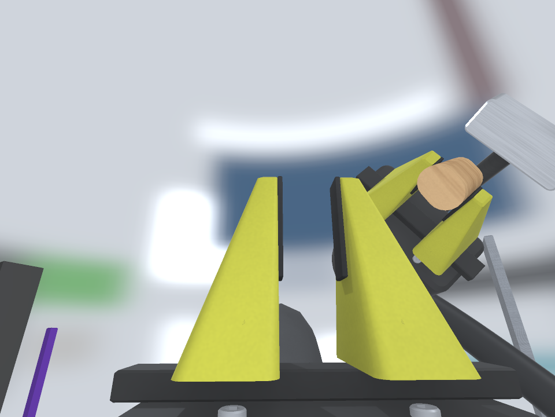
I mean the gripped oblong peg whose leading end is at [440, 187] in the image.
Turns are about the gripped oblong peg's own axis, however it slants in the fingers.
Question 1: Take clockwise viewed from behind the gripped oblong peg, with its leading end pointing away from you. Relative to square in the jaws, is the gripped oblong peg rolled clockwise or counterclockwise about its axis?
counterclockwise
